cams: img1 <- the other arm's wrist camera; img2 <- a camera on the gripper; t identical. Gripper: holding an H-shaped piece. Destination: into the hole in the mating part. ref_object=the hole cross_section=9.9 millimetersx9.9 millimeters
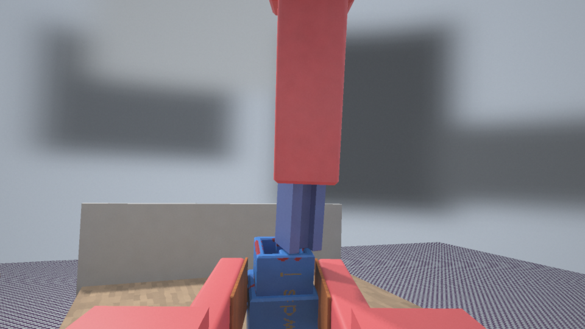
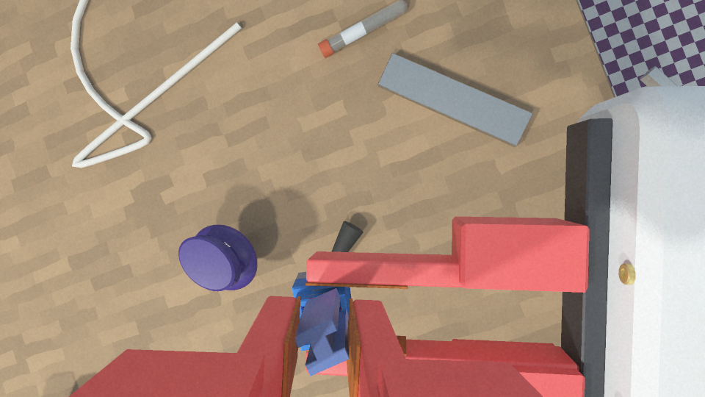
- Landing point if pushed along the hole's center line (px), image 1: (297, 247)

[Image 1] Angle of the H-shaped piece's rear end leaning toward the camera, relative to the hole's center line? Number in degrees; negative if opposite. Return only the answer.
-2

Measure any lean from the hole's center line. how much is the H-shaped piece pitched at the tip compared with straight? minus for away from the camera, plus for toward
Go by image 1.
+2°

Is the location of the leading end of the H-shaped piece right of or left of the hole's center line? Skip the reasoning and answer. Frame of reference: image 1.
Right

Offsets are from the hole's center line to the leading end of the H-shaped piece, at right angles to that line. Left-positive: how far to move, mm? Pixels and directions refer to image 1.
3.8 mm

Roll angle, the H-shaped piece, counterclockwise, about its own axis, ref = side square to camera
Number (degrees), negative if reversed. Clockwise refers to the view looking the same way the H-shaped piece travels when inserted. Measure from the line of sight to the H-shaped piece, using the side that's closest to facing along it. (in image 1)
28
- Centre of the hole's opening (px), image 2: (323, 322)
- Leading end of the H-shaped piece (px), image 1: (297, 246)

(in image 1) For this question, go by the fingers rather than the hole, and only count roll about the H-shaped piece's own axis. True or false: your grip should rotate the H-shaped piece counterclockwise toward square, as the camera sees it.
False
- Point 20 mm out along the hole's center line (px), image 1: (285, 166)
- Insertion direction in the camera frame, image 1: [-0.04, 0.99, 0.14]

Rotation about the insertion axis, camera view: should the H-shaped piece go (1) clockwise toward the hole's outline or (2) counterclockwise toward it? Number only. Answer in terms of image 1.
1

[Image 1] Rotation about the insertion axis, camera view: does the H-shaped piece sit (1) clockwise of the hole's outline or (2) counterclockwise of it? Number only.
2
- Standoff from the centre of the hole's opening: 0.3 mm
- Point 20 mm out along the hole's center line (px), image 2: (320, 351)
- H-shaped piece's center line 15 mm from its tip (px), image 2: (325, 326)
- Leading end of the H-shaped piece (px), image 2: (328, 309)
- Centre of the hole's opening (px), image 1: (282, 245)
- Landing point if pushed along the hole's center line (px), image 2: (328, 309)

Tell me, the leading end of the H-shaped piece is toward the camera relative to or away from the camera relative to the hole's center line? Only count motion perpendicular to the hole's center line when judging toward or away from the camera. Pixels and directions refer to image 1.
Toward

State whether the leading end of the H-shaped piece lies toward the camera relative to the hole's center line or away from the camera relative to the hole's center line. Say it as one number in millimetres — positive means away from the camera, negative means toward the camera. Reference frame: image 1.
-1.2
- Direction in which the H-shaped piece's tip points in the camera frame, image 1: [-0.06, 0.99, 0.11]
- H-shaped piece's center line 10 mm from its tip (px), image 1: (300, 207)

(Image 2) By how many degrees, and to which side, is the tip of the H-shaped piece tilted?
2° to the right
